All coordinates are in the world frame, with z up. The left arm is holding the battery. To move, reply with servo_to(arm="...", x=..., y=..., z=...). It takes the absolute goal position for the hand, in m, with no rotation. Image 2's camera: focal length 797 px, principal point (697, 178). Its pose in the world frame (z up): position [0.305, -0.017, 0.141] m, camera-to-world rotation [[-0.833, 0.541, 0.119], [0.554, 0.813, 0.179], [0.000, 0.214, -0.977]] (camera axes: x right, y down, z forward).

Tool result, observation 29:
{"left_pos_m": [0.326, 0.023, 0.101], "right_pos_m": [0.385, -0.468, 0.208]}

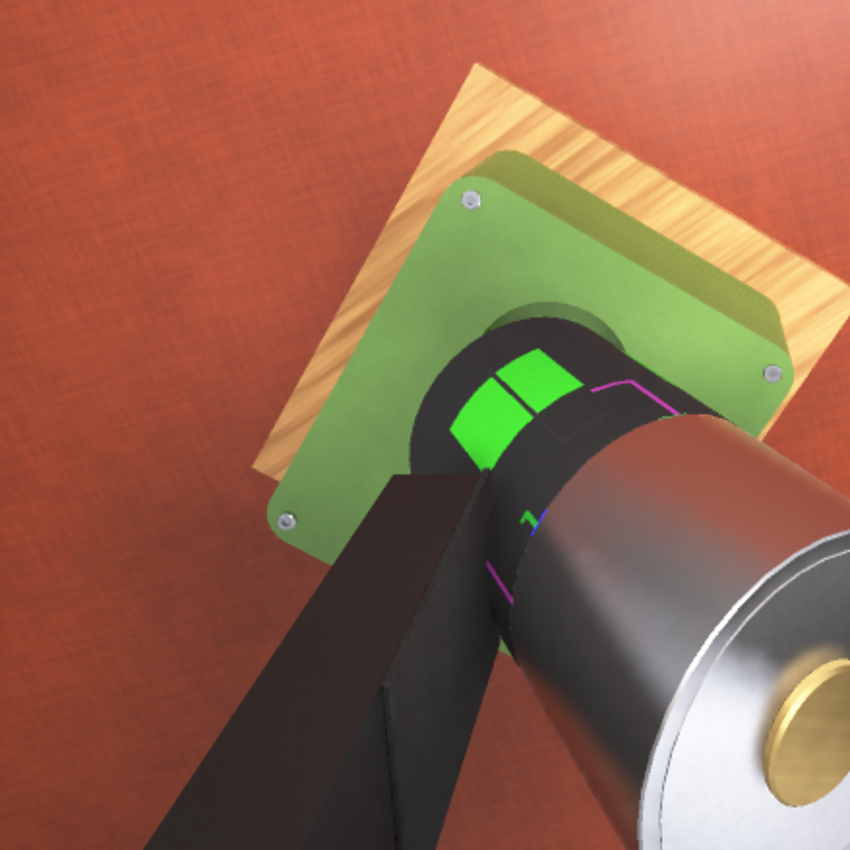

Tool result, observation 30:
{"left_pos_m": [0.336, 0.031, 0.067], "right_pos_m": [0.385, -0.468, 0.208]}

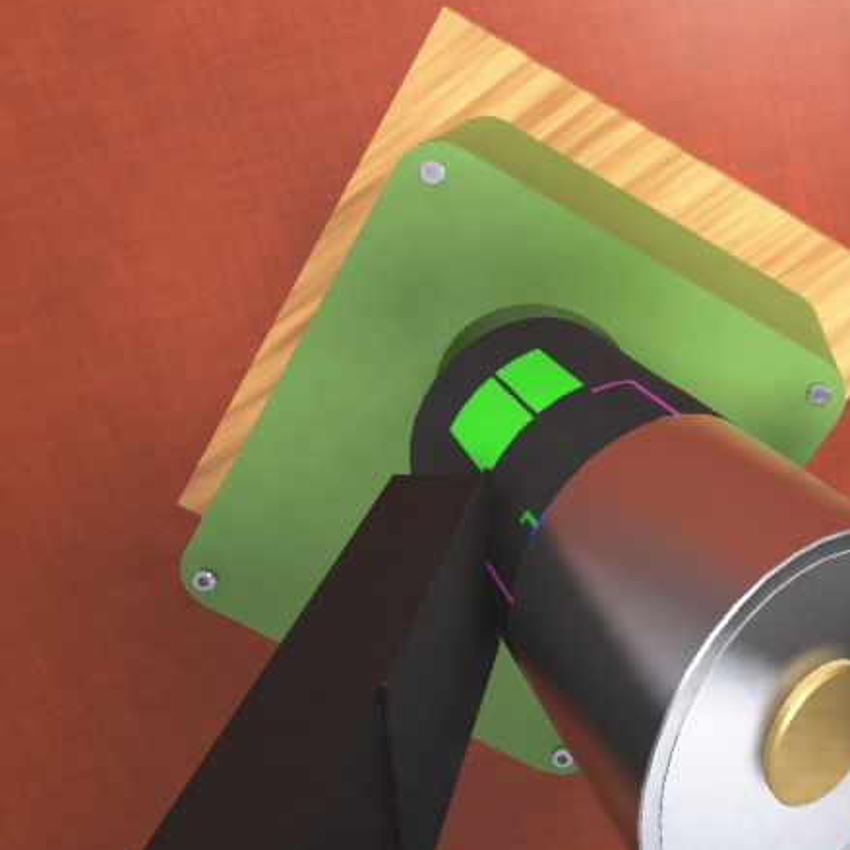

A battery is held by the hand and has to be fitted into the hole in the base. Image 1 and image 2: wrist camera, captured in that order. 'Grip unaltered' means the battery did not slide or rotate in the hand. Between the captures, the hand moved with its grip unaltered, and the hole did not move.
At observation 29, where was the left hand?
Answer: [0.326, 0.023, 0.101]
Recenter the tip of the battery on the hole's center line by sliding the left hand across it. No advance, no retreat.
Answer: servo_to(arm="left", x=0.340, y=0.034, z=0.067)
